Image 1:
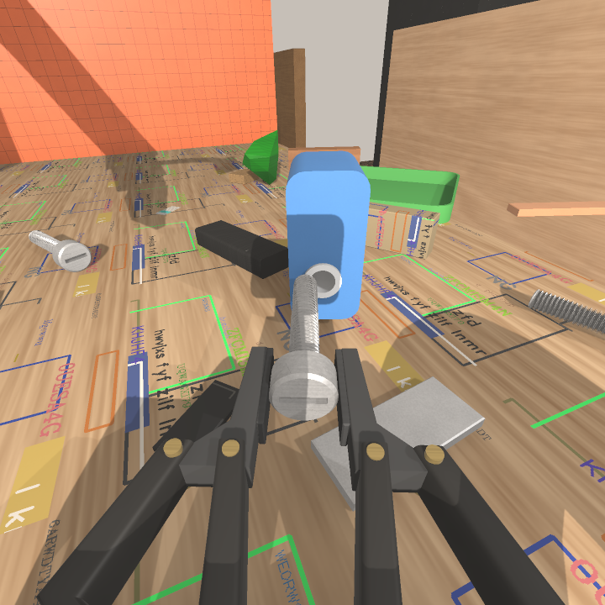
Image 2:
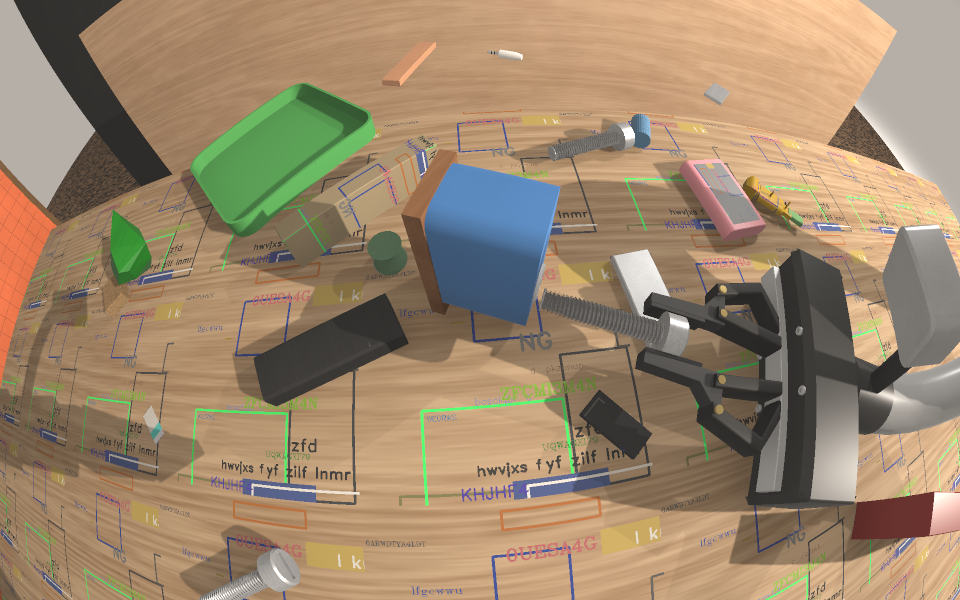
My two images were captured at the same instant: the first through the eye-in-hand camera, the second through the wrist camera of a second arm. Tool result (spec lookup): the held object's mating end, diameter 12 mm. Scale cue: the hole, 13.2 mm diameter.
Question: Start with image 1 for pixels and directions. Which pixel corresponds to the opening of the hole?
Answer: [322, 282]
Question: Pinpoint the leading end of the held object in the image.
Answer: [305, 284]
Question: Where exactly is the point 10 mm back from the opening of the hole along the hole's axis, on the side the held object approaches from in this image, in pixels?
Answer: [323, 292]
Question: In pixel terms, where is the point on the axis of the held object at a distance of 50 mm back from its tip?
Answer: [304, 350]
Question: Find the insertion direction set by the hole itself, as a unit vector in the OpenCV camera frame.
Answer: [0.03, -0.57, 0.82]
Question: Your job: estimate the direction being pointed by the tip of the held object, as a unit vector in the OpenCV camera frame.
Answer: [0.03, -0.57, 0.82]
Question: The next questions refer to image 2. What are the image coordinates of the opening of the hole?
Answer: [540, 283]
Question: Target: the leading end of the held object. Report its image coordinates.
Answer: [541, 299]
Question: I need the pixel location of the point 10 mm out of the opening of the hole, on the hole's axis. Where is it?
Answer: [559, 288]
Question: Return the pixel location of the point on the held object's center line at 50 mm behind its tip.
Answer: [637, 327]
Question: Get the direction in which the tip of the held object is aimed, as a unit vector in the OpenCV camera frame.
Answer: [-0.95, -0.27, 0.16]
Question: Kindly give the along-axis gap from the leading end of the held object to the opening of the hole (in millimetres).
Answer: 3 mm
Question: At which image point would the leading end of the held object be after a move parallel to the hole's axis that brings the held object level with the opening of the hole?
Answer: [536, 297]
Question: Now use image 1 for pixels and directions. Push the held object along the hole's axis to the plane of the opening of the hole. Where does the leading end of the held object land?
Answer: [305, 281]
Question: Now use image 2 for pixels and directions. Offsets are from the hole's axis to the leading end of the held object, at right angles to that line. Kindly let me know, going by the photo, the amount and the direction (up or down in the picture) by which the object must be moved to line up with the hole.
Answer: Up, 7 mm
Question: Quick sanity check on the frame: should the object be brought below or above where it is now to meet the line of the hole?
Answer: Above
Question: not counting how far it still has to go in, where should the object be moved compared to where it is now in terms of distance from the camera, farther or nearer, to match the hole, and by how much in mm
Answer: farther, 5 mm
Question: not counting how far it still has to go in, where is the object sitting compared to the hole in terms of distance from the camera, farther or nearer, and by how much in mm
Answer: nearer, 5 mm
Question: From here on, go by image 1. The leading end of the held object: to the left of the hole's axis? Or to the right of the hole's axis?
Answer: left
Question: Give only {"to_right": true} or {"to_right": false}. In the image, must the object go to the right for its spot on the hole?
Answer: {"to_right": true}
